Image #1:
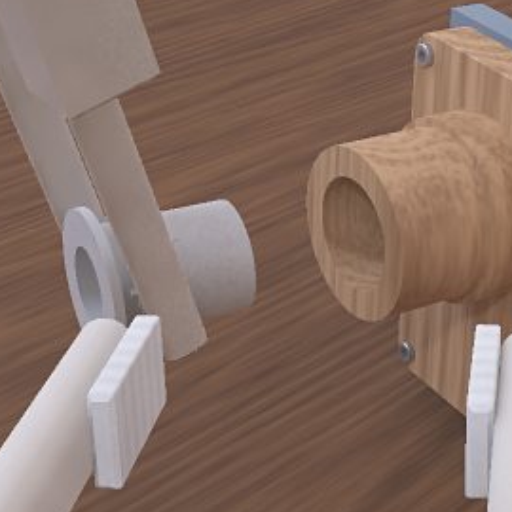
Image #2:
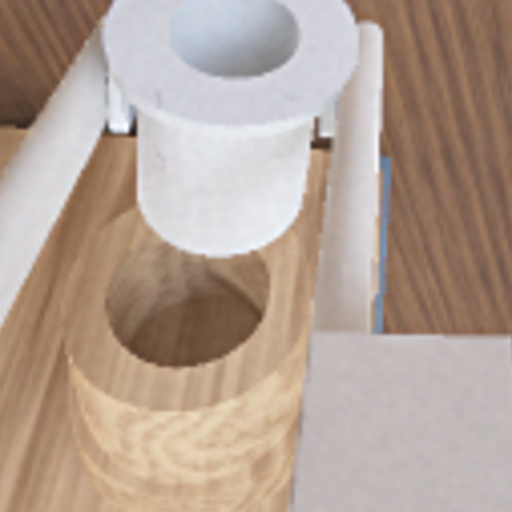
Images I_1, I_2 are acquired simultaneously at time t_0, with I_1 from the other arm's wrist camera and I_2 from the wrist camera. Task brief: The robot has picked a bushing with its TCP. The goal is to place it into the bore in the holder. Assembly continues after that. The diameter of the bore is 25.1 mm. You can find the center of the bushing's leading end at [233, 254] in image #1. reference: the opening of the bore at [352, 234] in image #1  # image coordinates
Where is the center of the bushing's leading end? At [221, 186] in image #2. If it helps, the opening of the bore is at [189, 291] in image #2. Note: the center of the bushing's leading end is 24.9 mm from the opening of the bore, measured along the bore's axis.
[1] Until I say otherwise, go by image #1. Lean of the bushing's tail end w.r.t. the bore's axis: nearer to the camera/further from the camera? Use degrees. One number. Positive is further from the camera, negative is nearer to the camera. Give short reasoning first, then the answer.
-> Leading end at [233, 254]
20 mm back along its center line: [137, 276]
If it were straight, that would be at [141, 277]
The difference has a component of 3.4 px further from the camera
At about 1.88 px/mm, that's 3.4 / 1.88 = 1.8 mm
Its tail end leans asin(1.8 / 20) = 5° that way, so its leading end points nearer to the camera
Answer: +5
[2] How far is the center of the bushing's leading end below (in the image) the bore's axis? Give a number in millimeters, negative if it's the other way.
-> -2.0
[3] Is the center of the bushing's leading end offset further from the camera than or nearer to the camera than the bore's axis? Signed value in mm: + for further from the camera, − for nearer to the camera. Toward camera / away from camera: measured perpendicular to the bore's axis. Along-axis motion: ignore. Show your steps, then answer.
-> Image #1: leading end at [233, 254], bore at [352, 234]
Image #2: leading end at [221, 186], bore at [189, 291]
Let g be the gap along the axis, d the offset away from image #1's camera, and s the offset downward in image #1
s ≈ -2.0 mm
In image #1 it looks 24.6 mm out along the axis: 0.88 g + 0.48 d = 24.6
In image #2 it looks 6.0 mm across the axis (right is positive): 0.96 d - 0.26 s = 6.0
Solving: g = 24.8 mm, d = 5.7 mm
Answer: +5.7
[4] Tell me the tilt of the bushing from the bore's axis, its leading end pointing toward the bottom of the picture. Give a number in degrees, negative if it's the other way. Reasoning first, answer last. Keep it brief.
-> Leading end at [233, 254]
20 mm back along its center line: [137, 276]
If it were straight, that would be at [141, 277]
The difference has a component of 2.8 px toward the top of the picture
At about 5.07 px/mm, that's 2.8 / 5.07 = 0.6 mm
Its tail end leans asin(0.6 / 20) = 2° that way, so its leading end points toward the bottom of the picture
Answer: +2
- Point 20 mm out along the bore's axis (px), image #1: [268, 255]
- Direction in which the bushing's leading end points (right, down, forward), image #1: [0.83, -0.20, 0.52]
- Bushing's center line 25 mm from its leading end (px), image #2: [232, 58]
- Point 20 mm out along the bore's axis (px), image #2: [180, 212]
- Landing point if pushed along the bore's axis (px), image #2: [228, 287]
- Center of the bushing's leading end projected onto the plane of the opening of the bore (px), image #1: [337, 228]
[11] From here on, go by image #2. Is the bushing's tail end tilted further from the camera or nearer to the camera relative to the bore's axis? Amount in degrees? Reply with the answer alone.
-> 0 degrees
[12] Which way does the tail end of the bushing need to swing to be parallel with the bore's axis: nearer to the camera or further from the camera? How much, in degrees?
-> 0 degrees
